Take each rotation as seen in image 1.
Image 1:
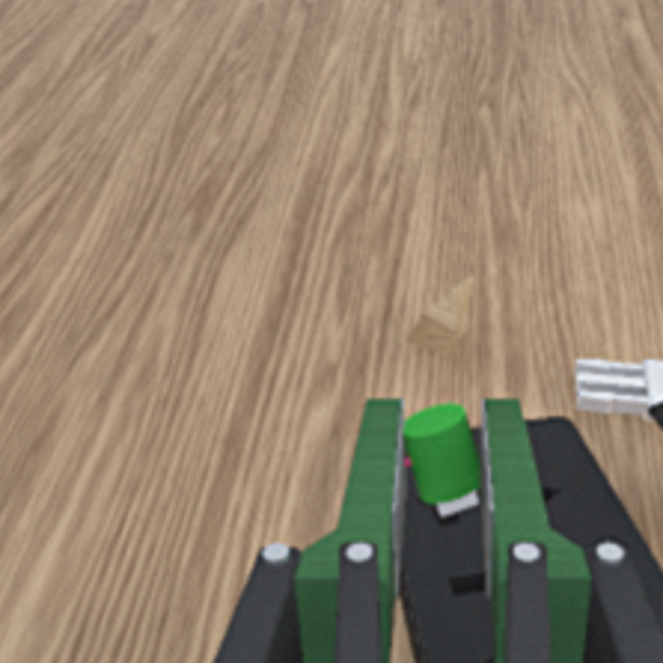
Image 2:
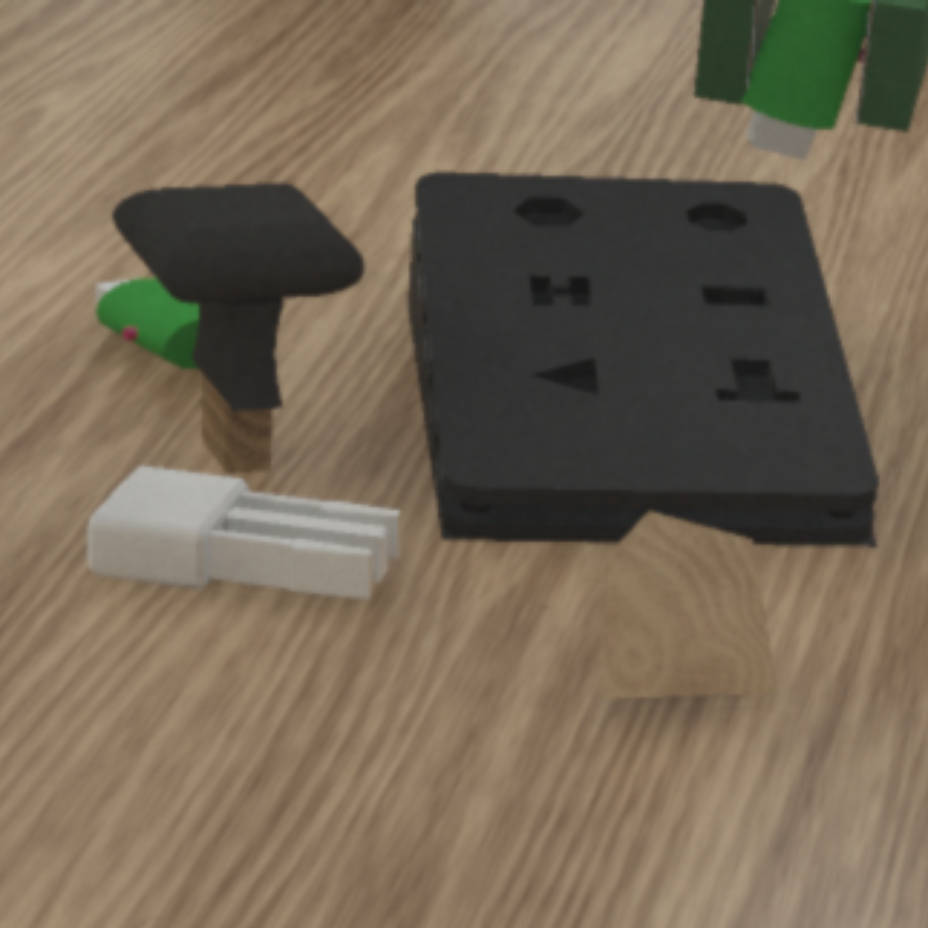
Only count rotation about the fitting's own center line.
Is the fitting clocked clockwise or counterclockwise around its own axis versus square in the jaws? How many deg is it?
Counterclockwise, 15 degrees
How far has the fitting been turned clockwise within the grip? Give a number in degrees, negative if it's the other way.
-15
